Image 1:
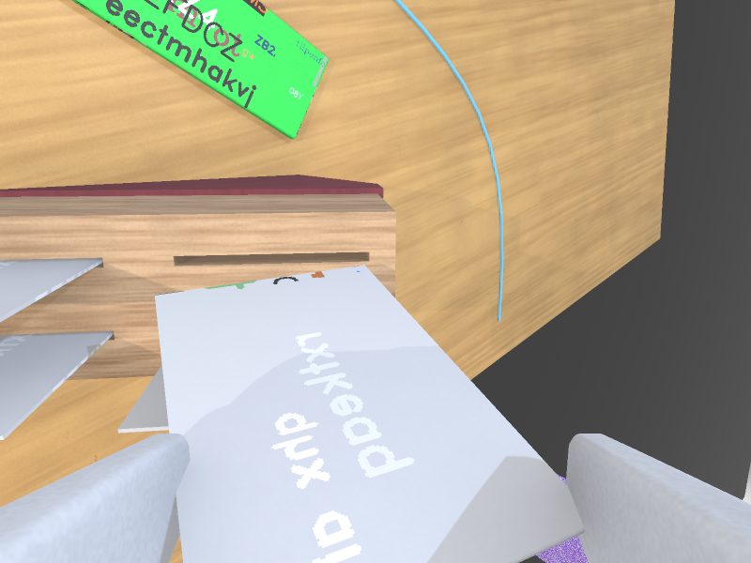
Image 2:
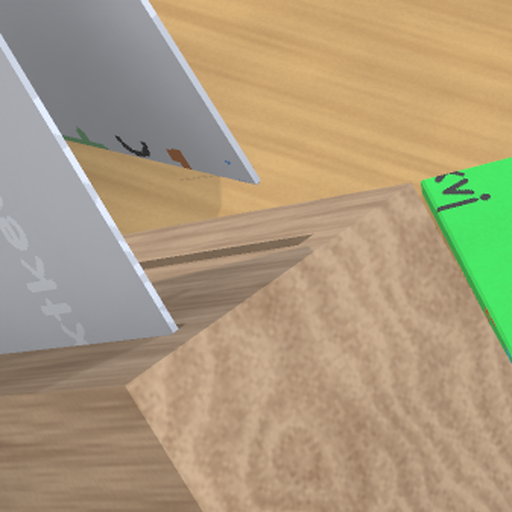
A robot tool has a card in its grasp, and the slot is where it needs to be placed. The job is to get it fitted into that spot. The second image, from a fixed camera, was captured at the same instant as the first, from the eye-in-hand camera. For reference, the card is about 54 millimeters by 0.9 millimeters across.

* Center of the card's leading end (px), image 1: (268, 279)
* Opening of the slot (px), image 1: (273, 258)
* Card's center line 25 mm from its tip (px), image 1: (294, 331)
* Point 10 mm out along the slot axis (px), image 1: (270, 267)
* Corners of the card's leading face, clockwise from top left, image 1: (160, 293), (359, 265), (359, 268), (161, 296)
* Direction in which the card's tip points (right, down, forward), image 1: [-0.41, -0.44, 0.80]
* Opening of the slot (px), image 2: (199, 256)
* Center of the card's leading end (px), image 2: (127, 152)
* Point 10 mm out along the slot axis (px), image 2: (162, 193)
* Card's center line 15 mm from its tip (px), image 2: (70, 67)
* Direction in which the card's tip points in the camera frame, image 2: [0.32, 0.67, 0.67]
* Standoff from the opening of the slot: 17 mm
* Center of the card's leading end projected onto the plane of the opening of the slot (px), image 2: (191, 261)
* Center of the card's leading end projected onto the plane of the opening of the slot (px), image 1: (274, 263)
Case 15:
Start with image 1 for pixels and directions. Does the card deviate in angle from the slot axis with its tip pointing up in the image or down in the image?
Up
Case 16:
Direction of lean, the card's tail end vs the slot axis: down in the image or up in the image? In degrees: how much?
12° down
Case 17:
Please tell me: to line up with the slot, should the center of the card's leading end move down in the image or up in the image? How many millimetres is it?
1 mm up
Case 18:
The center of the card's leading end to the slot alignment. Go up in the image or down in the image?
Up
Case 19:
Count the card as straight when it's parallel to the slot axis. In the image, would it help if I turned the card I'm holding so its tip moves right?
Yes
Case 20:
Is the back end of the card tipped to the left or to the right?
right
